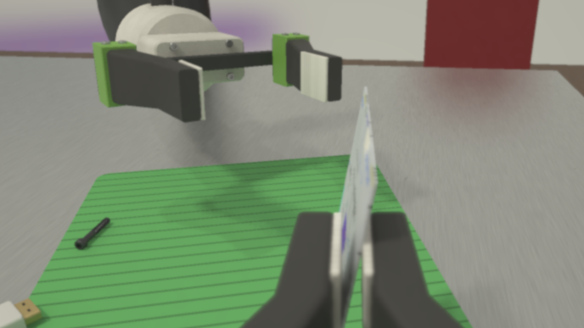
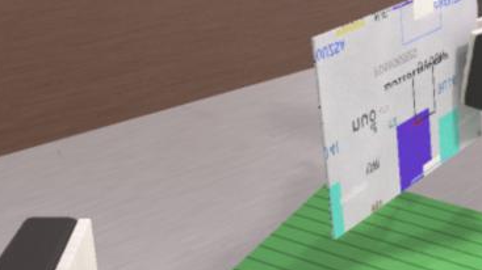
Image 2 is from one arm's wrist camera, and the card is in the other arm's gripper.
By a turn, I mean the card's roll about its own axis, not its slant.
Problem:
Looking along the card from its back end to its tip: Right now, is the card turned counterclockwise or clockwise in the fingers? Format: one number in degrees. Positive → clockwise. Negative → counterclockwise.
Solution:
10.9
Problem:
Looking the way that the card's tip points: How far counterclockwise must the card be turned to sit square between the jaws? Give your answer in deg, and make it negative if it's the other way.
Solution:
10.9
